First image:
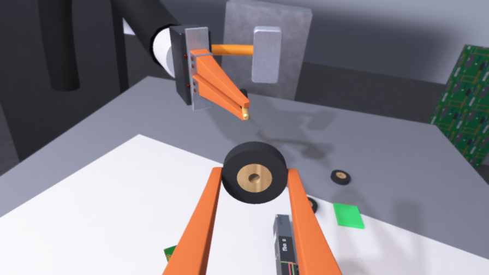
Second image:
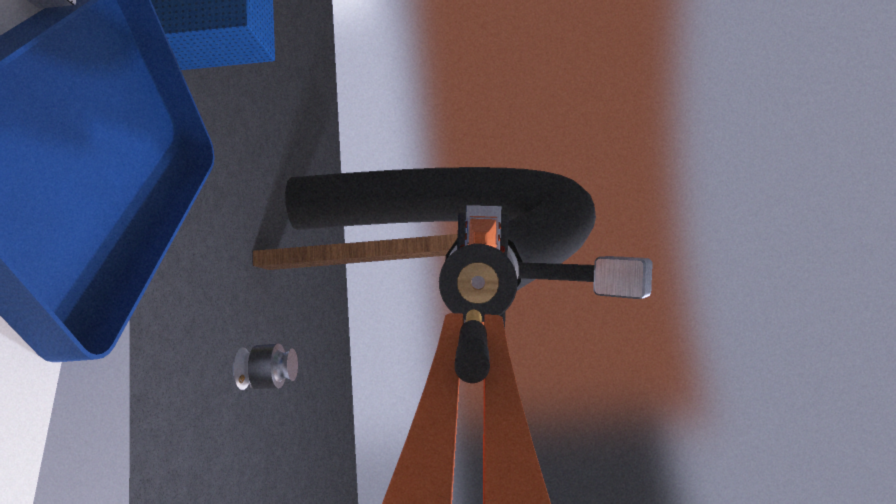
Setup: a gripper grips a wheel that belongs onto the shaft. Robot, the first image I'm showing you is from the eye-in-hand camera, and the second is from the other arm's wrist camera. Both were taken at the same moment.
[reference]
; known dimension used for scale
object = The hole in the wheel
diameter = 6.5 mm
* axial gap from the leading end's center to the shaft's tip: 0.0690 m
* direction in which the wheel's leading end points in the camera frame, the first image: [0.04, -0.47, 0.88]
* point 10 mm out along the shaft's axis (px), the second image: (474, 310)
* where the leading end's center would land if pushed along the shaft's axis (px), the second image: (478, 314)
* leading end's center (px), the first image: (254, 168)
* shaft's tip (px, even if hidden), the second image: (473, 316)
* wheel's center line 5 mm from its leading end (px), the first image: (254, 173)
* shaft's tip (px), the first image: (246, 117)
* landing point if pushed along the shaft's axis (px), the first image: (246, 115)
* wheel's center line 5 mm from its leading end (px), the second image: (478, 282)
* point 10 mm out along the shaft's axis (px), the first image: (247, 123)
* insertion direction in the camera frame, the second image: [-0.05, 0.09, -0.99]
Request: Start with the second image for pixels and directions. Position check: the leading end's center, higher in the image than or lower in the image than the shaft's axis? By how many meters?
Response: 0.0005 m higher
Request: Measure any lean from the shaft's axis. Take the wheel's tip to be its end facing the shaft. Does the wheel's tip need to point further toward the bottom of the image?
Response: Yes
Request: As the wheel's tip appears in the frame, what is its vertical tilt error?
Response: Tip tilted up
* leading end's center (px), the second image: (477, 282)
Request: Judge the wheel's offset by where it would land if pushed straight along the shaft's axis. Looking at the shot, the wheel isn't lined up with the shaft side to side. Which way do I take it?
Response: Left
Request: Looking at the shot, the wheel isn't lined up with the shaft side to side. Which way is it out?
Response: Right
